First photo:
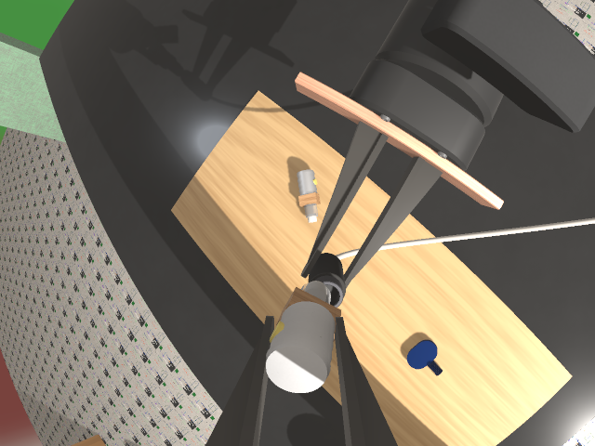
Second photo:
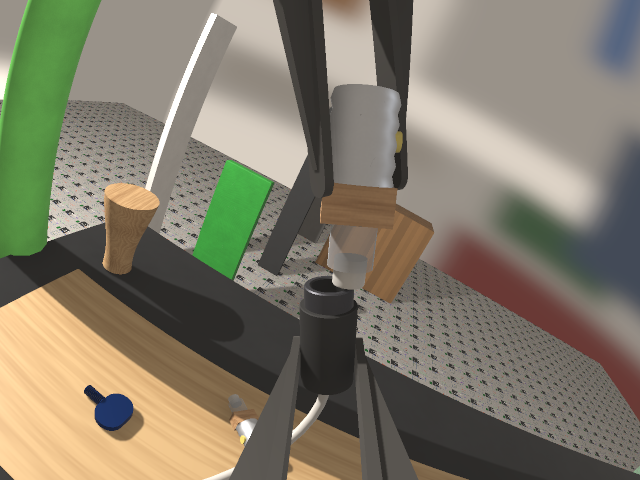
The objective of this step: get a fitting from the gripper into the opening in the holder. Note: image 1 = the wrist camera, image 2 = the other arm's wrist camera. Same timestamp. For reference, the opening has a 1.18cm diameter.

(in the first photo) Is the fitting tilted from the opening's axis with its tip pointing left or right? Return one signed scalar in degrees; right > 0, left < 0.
+5

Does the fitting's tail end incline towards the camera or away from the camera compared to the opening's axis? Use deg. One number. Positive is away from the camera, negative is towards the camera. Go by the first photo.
+1

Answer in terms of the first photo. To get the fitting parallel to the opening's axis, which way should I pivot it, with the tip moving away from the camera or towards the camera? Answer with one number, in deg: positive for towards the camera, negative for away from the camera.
-1

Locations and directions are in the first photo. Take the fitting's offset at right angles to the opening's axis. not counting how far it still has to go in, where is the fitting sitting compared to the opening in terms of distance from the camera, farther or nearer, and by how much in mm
nearer, 3.6 mm

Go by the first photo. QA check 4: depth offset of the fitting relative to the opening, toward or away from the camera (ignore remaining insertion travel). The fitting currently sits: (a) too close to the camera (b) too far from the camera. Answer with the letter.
a

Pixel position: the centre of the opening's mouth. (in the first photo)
[326, 296]

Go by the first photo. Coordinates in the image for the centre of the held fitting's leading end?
[316, 290]

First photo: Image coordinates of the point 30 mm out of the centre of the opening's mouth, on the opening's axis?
[327, 329]

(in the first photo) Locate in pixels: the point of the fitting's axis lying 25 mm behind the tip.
[309, 316]

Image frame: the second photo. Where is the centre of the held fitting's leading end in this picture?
[348, 284]

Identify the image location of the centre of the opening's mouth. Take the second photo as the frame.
[329, 284]

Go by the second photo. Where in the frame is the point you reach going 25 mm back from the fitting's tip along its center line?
[356, 205]

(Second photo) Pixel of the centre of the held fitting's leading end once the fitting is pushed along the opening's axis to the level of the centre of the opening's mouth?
[348, 285]

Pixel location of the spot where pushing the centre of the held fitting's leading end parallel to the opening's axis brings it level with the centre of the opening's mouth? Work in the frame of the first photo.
[316, 289]

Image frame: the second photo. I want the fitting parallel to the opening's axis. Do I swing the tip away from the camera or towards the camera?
Away
